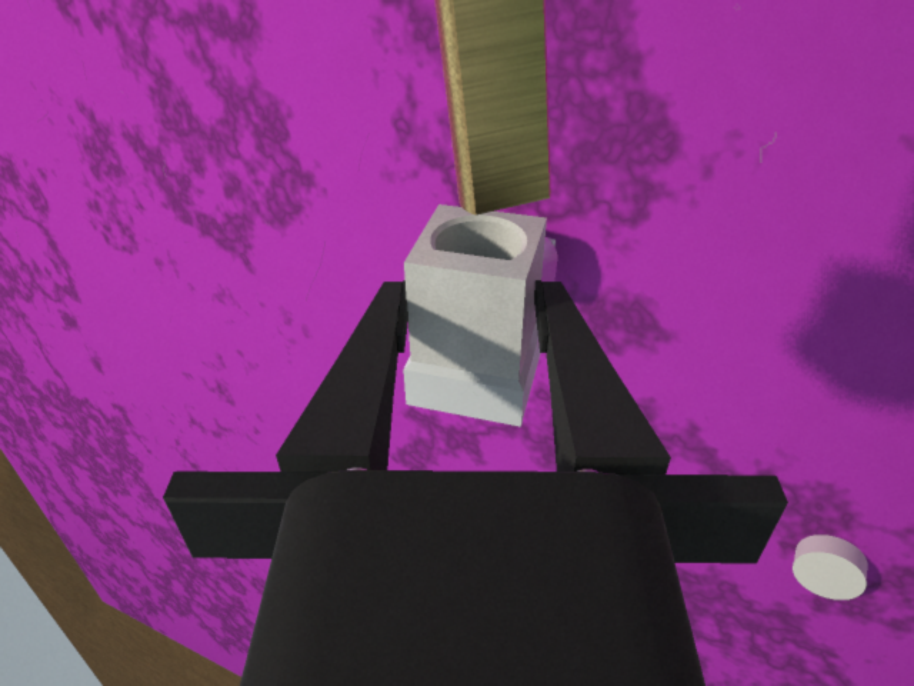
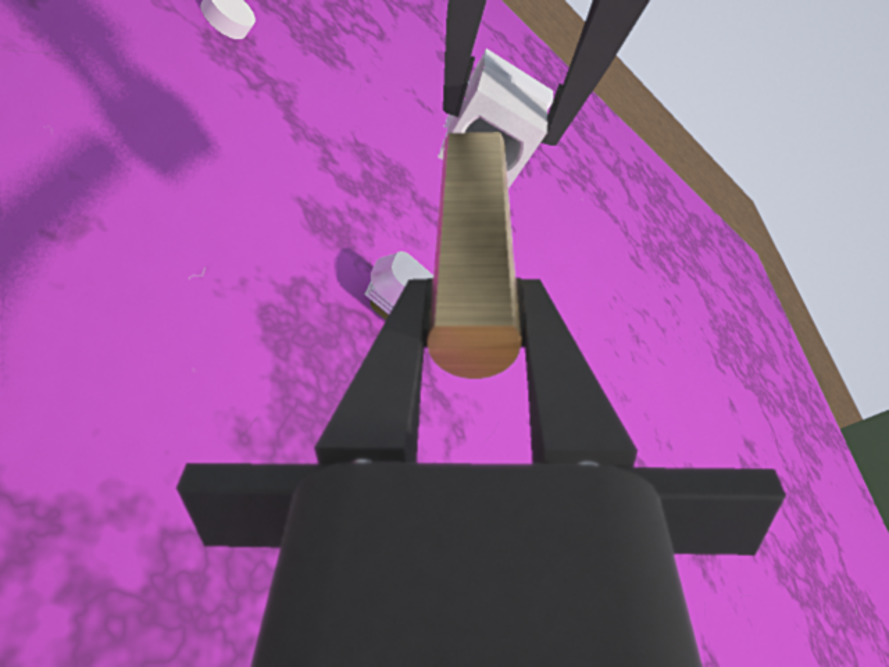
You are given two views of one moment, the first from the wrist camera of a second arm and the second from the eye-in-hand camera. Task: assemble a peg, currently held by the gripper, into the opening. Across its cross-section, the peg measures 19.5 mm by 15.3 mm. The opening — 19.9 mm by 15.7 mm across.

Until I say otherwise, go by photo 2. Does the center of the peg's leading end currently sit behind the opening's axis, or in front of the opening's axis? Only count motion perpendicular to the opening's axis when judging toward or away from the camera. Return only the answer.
in front
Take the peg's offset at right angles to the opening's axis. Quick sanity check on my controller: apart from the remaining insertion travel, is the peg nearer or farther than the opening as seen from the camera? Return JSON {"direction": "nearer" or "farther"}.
{"direction": "nearer"}
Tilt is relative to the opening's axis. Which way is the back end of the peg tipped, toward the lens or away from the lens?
Away from the lens
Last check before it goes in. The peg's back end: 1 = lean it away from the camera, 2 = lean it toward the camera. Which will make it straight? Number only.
2
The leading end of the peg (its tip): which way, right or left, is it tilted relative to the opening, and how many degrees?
Left, 6°
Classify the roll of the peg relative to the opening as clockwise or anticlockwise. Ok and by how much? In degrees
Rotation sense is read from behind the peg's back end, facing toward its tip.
anticlockwise, 31°
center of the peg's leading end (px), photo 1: (504, 195)
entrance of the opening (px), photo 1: (478, 239)
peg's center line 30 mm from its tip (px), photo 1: (493, 48)
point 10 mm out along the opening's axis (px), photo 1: (479, 199)
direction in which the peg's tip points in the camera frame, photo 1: [0.11, 0.78, 0.61]
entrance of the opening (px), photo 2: (491, 145)
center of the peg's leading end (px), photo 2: (474, 149)
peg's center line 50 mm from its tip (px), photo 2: (474, 233)
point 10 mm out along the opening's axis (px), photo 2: (488, 157)
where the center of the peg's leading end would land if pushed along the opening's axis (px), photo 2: (477, 135)
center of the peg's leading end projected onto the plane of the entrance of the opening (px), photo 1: (502, 243)
